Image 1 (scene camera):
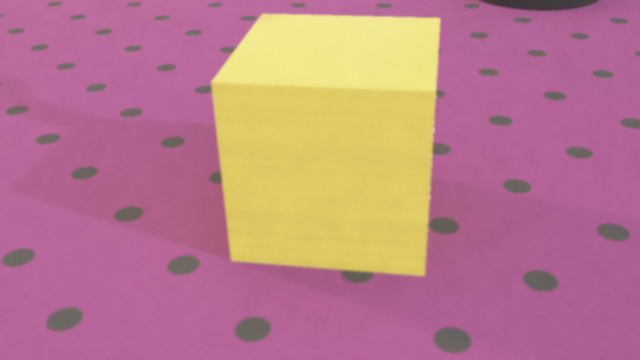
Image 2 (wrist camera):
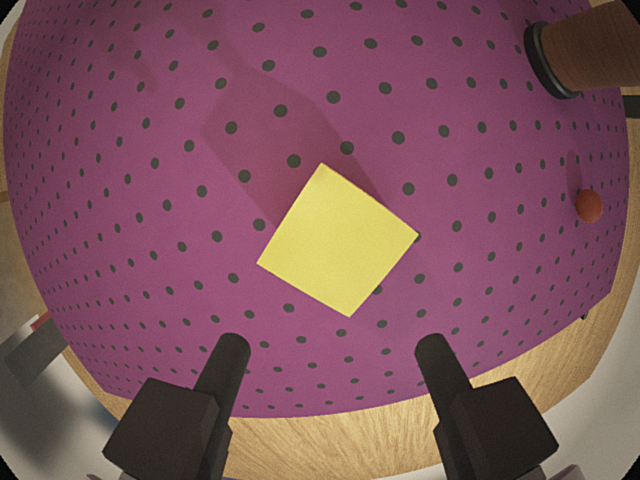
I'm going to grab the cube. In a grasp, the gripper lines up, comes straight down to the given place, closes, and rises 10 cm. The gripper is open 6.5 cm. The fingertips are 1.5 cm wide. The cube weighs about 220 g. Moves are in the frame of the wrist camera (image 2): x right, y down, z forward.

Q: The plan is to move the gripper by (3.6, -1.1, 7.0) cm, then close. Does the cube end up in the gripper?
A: No

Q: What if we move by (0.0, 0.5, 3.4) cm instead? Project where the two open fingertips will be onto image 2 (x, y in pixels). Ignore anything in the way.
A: (269, 327) and (390, 328)
